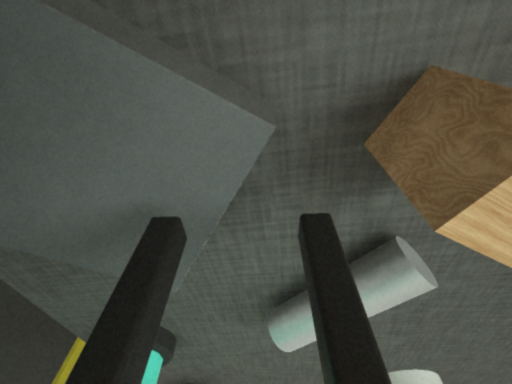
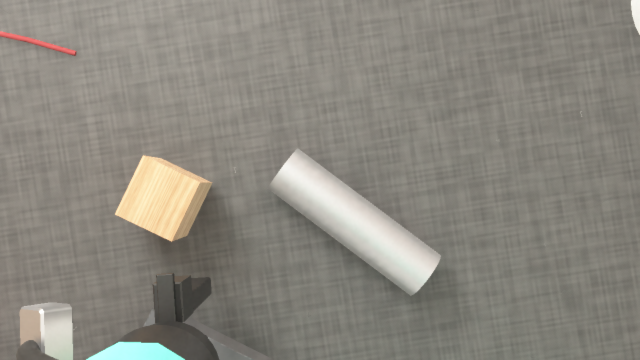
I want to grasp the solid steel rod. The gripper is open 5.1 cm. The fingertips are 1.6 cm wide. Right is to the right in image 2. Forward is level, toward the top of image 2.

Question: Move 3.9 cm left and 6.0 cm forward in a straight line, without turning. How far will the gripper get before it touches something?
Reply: About 3.3 cm
